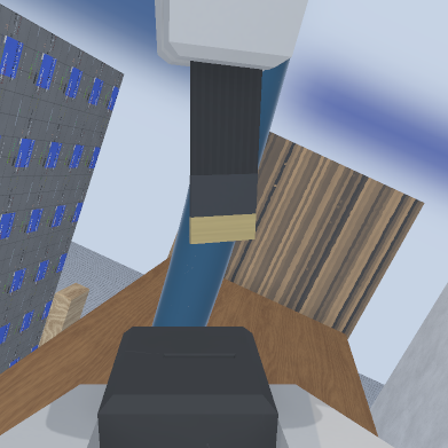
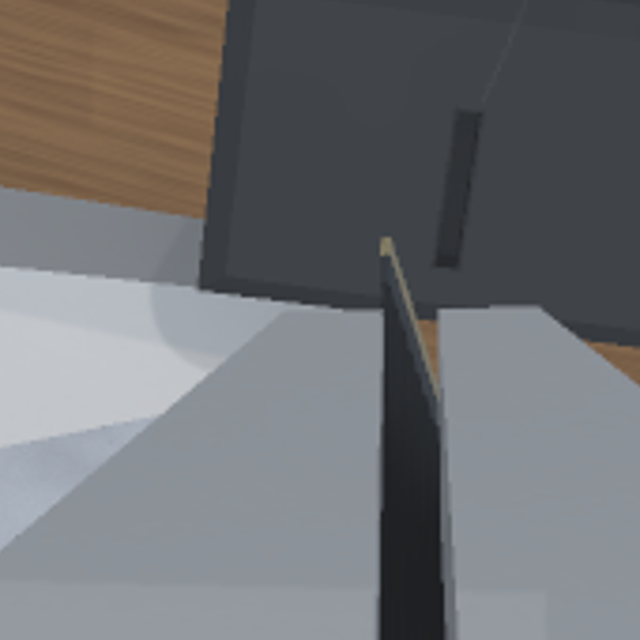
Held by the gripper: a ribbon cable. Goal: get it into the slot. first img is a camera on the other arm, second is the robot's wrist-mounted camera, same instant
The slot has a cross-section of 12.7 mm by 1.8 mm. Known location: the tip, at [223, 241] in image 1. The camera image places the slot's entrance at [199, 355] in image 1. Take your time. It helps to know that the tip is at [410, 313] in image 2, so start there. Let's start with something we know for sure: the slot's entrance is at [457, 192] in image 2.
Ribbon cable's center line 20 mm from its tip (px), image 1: [226, 100]
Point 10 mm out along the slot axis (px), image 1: [200, 301]
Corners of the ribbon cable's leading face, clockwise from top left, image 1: [189, 243], [253, 238], [254, 239], [191, 244]
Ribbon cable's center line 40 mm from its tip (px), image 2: [414, 574]
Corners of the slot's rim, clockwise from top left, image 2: [458, 112], [481, 115], [457, 270], [434, 267]
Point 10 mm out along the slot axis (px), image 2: [461, 228]
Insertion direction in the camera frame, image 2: [0.03, -0.34, 0.94]
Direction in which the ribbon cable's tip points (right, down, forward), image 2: [0.03, -0.34, 0.94]
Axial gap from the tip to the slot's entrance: 21 mm
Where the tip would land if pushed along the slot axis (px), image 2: [410, 229]
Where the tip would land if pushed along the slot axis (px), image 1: [219, 362]
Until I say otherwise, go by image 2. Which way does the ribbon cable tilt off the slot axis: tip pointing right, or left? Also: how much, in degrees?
0°
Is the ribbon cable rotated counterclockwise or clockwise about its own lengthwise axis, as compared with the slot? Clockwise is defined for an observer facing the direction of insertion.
Counterclockwise
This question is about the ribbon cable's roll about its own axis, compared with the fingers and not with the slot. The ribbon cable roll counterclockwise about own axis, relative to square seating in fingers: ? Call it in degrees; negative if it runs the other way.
16
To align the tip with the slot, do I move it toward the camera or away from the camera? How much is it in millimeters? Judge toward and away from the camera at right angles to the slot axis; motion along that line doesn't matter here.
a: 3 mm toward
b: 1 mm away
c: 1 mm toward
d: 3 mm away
a
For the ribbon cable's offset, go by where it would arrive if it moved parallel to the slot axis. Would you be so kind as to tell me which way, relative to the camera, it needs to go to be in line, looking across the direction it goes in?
Toward the camera
